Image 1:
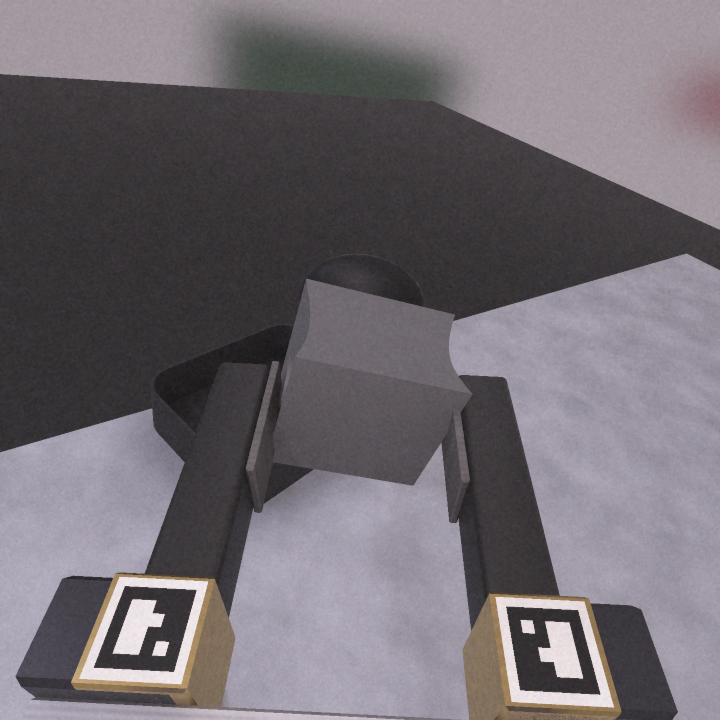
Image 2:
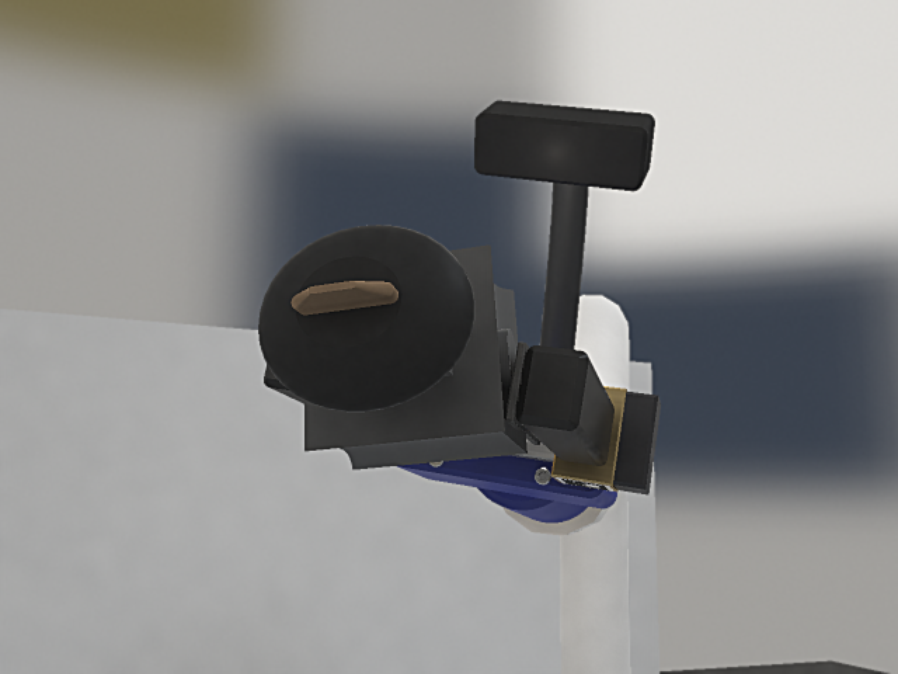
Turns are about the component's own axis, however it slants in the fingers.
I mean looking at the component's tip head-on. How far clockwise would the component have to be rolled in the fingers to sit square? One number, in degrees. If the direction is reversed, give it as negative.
14
